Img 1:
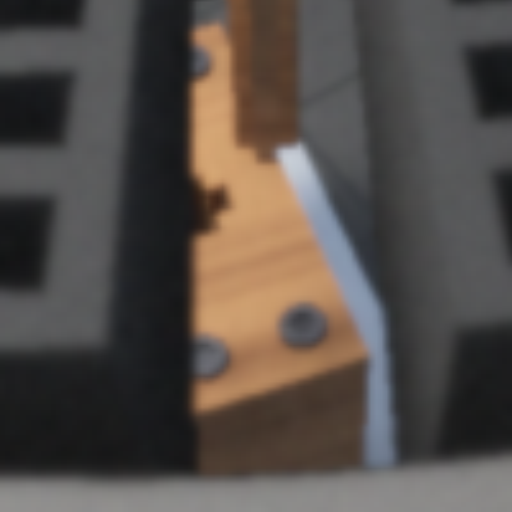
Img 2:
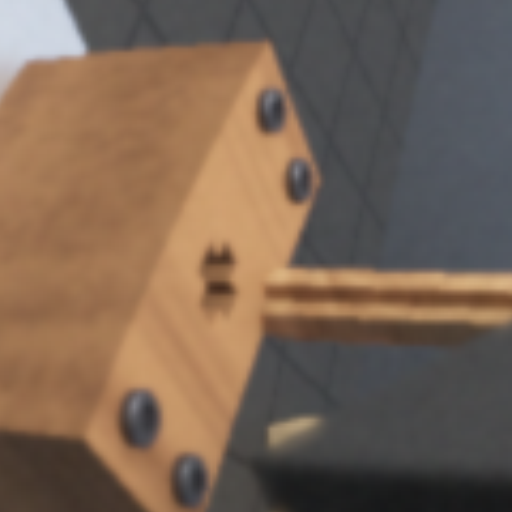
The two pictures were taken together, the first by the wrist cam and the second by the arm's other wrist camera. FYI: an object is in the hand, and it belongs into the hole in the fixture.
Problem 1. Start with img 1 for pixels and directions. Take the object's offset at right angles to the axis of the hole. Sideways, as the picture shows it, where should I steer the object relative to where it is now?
Further left
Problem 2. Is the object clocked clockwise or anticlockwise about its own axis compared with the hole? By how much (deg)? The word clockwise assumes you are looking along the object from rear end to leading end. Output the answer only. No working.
17° clockwise
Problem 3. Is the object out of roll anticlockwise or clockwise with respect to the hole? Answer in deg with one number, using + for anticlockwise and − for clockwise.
-17
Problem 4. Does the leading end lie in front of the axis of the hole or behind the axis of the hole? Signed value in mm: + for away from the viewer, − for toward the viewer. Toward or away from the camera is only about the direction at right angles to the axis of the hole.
7.8
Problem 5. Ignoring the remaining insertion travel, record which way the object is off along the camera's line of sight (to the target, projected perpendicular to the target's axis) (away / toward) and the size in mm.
Away, 7.8 mm
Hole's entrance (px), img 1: (196, 205)
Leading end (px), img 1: (266, 140)
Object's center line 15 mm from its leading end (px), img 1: (264, 57)
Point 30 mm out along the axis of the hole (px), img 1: (168, 36)
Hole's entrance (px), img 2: (219, 283)
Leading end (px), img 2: (271, 304)
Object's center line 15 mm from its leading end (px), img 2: (397, 309)
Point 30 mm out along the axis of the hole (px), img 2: (502, 289)
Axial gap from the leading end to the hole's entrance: 0.3 mm
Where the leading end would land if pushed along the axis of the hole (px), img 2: (269, 304)
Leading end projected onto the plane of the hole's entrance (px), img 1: (266, 142)
